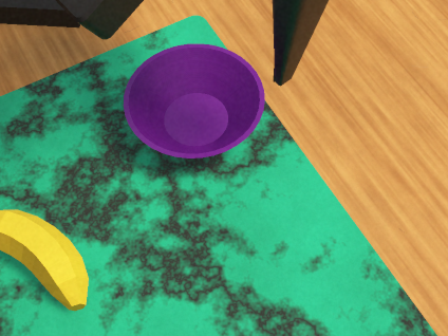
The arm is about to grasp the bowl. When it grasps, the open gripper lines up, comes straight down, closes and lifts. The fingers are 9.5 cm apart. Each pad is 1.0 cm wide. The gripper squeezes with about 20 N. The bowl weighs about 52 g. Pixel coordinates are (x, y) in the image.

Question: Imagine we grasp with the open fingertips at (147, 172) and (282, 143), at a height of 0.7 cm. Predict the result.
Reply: A finger catches its edge, and pushes it aside.
